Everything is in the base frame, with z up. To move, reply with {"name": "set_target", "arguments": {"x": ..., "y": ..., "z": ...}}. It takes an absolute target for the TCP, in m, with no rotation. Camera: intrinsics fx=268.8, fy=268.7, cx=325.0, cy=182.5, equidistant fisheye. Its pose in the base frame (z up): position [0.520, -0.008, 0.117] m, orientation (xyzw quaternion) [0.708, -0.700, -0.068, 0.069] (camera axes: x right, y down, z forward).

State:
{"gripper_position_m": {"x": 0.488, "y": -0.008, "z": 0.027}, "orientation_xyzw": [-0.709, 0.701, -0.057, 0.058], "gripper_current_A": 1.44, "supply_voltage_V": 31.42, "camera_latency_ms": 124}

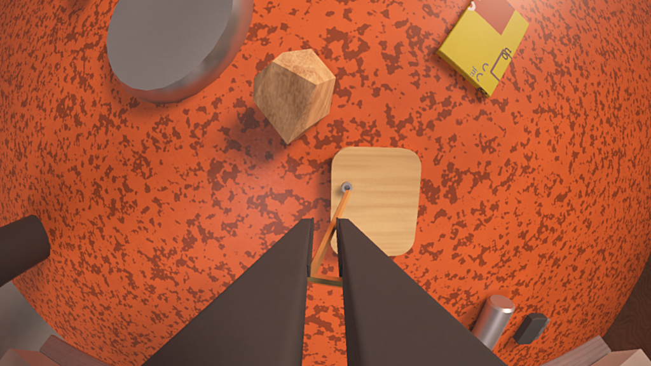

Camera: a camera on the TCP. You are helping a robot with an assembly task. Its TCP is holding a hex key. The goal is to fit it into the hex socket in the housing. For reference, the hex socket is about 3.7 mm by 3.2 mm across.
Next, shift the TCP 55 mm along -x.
{"name": "set_target", "arguments": {"x": 0.433, "y": -0.008, "z": 0.027}}
